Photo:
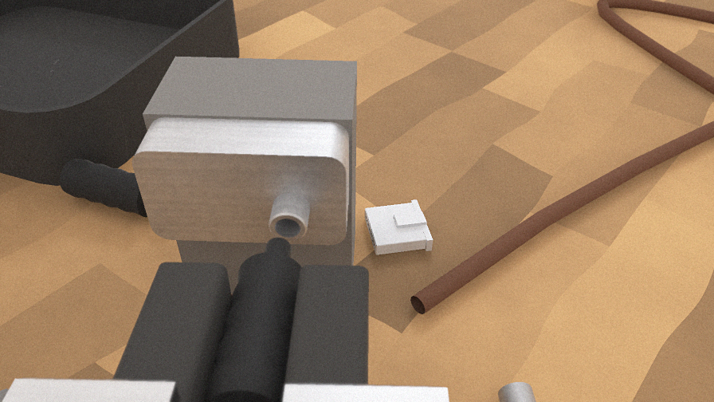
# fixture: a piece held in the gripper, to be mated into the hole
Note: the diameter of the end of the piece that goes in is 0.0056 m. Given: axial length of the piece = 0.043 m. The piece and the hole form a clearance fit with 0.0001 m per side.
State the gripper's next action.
Tilt the piece's tail end 6 degrees away from the camera, pivoting on its tip. Shift the piece 1.1 mm right. Then guide it straight in.
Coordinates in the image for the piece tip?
(278,247)
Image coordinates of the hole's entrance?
(287,228)
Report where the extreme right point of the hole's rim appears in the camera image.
(300,230)
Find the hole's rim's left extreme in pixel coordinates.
(274,225)
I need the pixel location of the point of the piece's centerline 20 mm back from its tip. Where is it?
(265,312)
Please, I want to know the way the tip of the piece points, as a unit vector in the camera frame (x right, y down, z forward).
[0.02, -0.57, 0.82]
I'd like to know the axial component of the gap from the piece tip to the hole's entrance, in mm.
6.4
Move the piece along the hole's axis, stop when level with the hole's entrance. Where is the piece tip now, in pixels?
(282,226)
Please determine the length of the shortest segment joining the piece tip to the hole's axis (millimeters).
1.1
